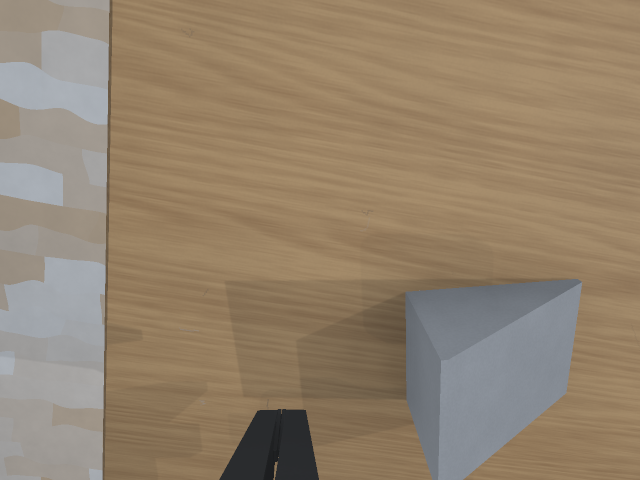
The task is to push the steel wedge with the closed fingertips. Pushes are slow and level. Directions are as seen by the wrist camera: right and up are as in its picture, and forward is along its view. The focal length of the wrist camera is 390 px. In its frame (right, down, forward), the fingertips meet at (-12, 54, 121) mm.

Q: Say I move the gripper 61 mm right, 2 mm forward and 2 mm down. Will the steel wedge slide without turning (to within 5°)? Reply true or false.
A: true
